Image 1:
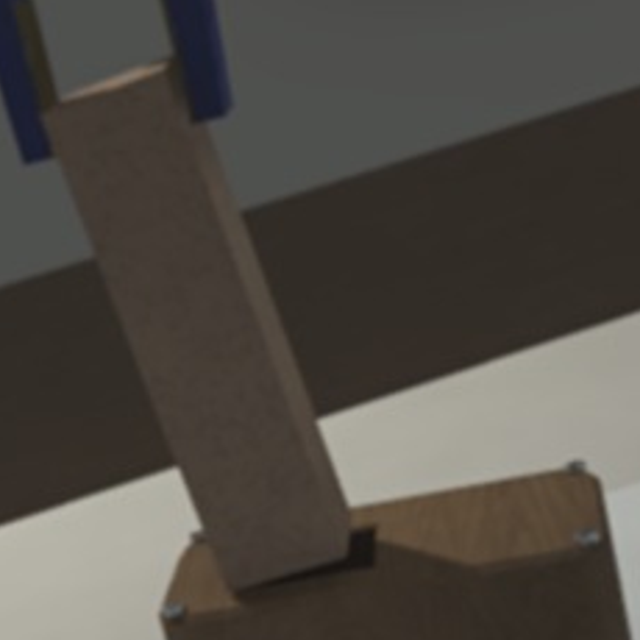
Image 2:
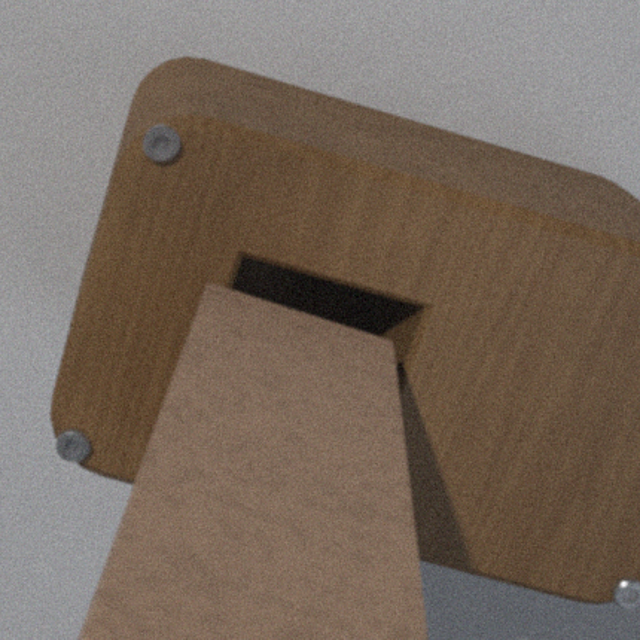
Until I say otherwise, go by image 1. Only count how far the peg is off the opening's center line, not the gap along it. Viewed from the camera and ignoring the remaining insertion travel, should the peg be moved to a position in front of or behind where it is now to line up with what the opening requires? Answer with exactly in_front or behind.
behind
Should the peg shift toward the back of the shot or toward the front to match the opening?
Toward the back
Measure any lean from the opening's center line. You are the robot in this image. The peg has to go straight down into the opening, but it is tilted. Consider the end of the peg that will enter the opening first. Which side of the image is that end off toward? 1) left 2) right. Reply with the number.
2
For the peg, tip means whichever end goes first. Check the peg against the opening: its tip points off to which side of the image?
Right
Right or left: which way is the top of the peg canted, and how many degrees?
Left, 7.0 degrees
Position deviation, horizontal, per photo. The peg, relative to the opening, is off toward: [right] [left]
Left
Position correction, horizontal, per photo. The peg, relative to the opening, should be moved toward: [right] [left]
Right
